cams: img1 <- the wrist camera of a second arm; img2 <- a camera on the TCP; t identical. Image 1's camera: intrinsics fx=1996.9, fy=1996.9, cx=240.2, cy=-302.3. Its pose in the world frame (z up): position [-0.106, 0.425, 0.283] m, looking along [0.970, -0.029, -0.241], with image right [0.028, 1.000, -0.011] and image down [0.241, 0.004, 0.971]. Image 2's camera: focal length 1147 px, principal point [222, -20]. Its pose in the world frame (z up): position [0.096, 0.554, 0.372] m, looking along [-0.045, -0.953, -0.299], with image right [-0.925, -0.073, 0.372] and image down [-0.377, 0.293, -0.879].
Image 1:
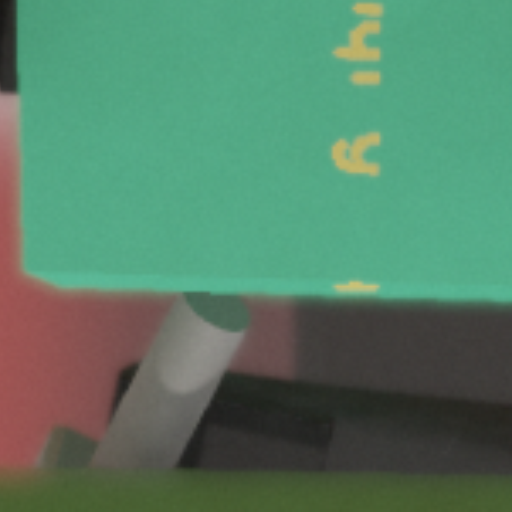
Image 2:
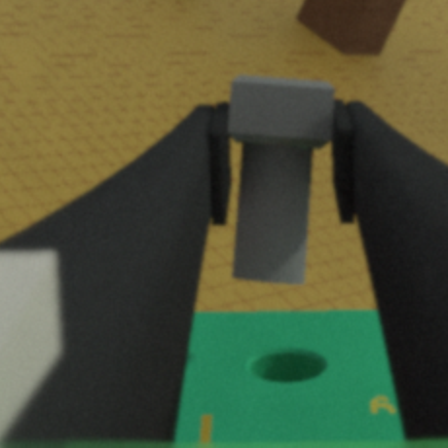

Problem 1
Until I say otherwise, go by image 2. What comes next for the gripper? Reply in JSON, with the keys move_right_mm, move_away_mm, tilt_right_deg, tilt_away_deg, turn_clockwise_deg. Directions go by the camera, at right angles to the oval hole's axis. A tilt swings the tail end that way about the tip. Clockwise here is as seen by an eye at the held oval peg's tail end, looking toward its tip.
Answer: {"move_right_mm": 2.2, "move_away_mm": -3.0, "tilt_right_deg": -6, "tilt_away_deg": -27, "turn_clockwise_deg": 0}

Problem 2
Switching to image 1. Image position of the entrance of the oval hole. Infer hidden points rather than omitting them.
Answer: [251, 189]

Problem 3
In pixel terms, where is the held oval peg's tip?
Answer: [216, 303]

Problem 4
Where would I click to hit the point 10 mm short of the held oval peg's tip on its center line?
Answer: [163, 405]

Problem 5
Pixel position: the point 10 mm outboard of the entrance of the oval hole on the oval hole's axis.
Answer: [251, 303]

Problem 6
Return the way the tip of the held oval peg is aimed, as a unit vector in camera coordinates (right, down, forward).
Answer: [0.45, -0.89, -0.09]

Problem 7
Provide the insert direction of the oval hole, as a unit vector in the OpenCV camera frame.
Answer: [0.00, -0.98, -0.18]

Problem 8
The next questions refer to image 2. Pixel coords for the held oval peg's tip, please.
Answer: [268, 280]

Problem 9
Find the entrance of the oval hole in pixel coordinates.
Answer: [286, 364]

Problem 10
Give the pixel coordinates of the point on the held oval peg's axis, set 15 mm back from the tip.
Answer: [276, 167]

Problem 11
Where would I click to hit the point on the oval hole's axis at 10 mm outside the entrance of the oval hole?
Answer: [284, 299]

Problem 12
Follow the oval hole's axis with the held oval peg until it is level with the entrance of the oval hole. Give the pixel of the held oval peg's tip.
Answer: [270, 351]

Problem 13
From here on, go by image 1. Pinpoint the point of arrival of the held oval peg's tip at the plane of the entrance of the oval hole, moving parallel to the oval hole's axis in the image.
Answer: [216, 177]

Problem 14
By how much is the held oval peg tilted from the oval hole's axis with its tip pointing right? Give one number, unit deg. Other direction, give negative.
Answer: 27
